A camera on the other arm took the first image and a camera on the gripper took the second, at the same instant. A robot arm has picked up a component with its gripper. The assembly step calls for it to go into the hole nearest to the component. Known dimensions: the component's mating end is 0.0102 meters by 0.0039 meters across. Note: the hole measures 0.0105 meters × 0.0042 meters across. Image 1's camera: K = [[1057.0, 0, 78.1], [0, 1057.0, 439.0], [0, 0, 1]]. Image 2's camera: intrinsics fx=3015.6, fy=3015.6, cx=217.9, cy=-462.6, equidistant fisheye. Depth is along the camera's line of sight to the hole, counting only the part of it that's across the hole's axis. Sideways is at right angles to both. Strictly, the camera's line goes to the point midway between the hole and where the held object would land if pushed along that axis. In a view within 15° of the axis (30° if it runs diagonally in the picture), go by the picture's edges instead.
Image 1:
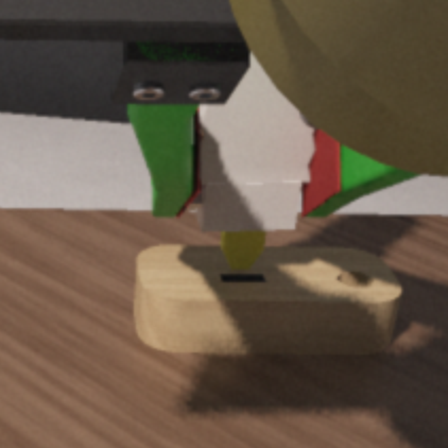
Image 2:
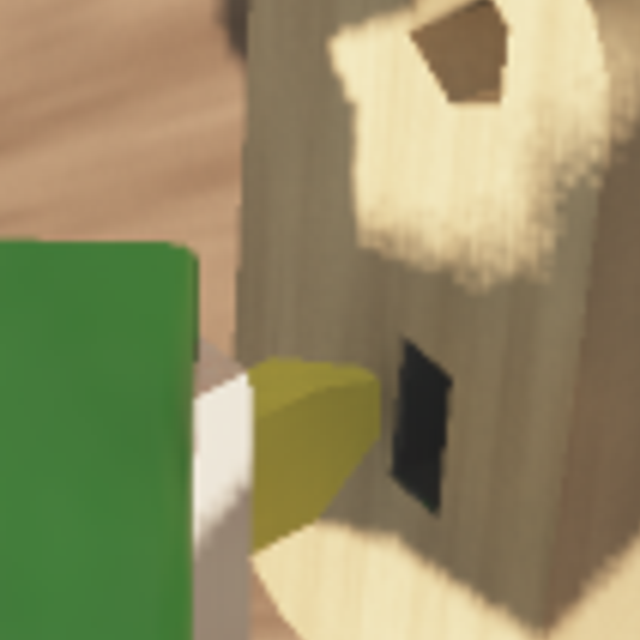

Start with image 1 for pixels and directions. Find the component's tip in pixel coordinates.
[239, 268]
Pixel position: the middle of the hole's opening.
[242, 278]
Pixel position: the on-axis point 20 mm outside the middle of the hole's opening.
[252, 200]
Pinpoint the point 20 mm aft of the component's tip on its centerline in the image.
[247, 194]
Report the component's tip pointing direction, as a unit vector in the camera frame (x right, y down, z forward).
[0.00, 0.78, 0.62]
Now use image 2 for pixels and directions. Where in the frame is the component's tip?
[370, 401]
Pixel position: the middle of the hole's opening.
[420, 428]
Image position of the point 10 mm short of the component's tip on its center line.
[239, 468]
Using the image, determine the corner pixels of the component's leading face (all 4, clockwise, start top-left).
[362, 367], [380, 380], [379, 435], [361, 422]
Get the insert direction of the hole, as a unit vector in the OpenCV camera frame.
[0.83, -0.19, 0.52]
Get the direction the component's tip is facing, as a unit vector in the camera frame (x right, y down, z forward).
[0.79, -0.24, 0.57]
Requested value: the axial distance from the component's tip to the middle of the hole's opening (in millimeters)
0.8
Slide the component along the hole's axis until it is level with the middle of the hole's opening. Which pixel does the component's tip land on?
[381, 397]
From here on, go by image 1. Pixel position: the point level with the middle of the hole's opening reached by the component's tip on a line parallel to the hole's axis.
[239, 271]
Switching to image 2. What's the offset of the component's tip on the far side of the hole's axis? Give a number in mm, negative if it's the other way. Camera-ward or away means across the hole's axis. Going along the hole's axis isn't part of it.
+2.9
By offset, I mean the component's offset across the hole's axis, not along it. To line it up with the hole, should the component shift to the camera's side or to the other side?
the camera's side
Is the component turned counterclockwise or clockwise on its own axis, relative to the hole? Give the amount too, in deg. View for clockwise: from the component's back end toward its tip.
2° counterclockwise
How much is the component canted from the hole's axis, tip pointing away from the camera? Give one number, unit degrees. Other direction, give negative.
+2
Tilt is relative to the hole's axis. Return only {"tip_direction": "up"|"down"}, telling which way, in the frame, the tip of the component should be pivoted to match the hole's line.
{"tip_direction": "down"}
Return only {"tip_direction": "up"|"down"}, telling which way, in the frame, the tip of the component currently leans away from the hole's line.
{"tip_direction": "up"}
